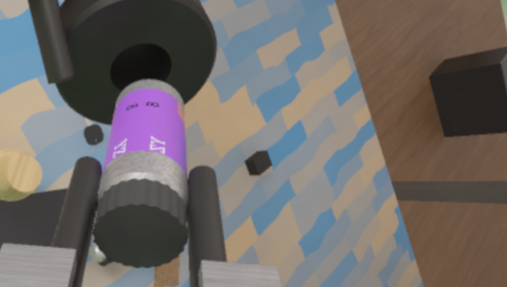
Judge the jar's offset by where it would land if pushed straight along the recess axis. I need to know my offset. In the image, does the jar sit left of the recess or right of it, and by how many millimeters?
Left of it, 2 mm
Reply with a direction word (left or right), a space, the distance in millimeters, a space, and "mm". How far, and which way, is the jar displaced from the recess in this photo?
left 2 mm
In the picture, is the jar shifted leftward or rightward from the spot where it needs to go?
It's shifted leftward.
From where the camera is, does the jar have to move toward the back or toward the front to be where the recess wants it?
back
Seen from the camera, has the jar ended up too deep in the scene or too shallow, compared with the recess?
Too shallow
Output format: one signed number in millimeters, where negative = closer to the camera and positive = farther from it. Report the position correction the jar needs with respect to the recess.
5
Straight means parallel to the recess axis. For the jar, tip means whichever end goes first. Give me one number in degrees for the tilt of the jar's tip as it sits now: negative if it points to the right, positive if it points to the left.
-11°
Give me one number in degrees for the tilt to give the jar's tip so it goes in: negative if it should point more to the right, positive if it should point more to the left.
+11°
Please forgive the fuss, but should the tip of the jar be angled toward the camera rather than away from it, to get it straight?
Yes
